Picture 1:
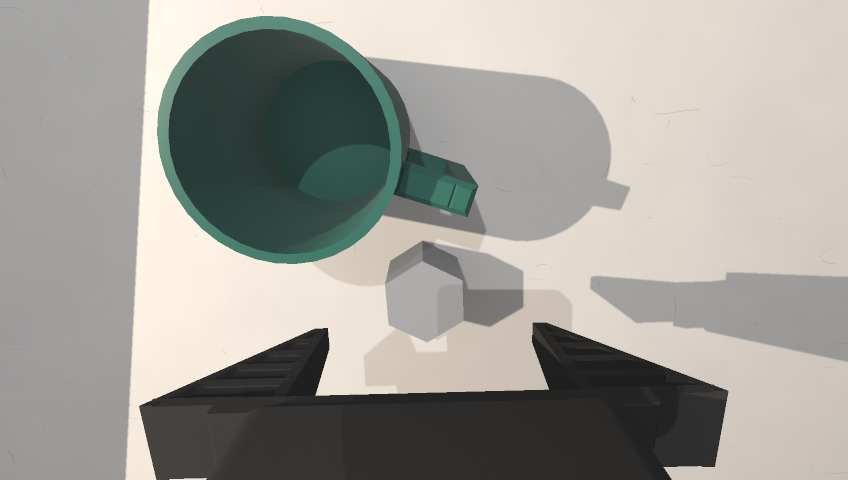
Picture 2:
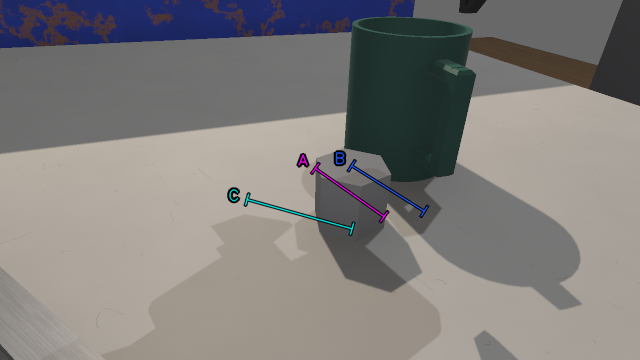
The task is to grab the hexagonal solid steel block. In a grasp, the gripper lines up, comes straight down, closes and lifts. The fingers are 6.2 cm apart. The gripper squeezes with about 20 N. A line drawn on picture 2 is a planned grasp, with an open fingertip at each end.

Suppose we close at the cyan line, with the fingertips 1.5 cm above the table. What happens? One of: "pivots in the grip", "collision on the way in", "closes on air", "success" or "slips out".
closes on air
